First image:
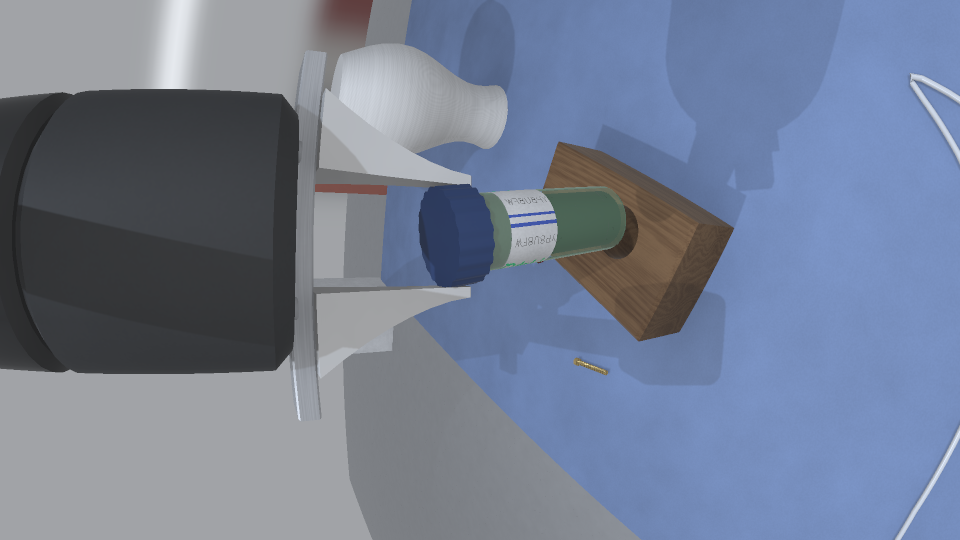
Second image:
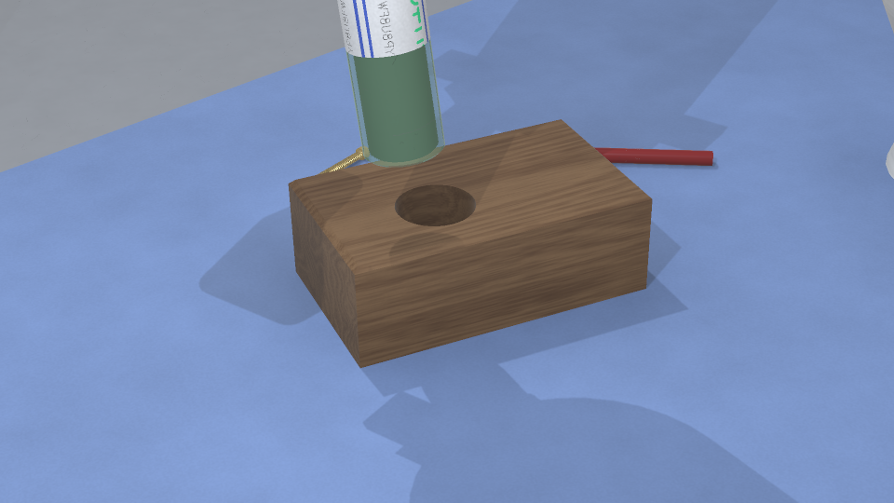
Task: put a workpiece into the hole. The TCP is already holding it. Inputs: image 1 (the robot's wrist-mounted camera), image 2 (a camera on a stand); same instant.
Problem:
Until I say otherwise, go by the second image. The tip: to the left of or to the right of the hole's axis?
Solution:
Left

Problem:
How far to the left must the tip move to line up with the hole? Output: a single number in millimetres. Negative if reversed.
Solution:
-8.3

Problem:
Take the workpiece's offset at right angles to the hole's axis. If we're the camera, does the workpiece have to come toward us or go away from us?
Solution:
away from us

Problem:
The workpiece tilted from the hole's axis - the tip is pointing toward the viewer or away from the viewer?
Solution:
Toward

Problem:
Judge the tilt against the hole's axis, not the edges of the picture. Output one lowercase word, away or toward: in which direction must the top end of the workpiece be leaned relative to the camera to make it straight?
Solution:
toward

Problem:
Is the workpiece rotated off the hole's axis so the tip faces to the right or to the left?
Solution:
Right
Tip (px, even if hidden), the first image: (604, 217)
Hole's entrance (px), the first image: (617, 231)
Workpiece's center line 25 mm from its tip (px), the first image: (551, 223)
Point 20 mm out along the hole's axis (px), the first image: (584, 229)
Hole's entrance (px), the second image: (435, 205)
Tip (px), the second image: (404, 151)
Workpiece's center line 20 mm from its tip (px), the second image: (394, 83)
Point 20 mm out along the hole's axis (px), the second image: (433, 145)
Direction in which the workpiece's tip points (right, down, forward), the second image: [0.13, 0.88, 0.46]
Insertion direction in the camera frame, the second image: [0.02, 0.84, 0.54]
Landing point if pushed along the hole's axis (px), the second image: (407, 234)
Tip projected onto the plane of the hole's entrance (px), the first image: (649, 222)

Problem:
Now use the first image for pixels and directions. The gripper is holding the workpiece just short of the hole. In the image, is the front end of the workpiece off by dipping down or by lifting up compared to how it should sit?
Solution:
up

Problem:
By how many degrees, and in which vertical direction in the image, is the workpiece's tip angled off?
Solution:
8° up
